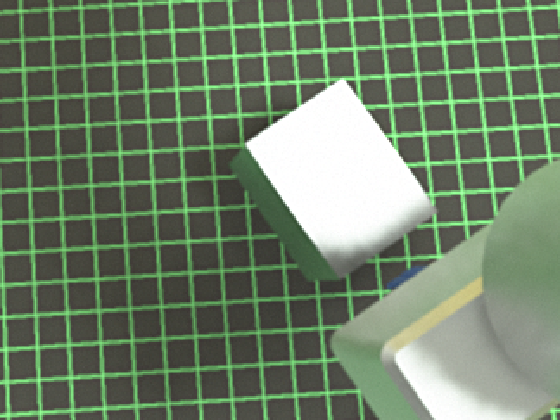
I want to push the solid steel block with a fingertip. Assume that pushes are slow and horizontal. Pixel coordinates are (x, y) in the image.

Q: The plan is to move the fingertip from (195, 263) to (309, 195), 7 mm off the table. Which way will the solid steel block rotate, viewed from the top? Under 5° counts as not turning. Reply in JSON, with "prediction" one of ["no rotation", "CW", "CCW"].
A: {"prediction": "no rotation"}
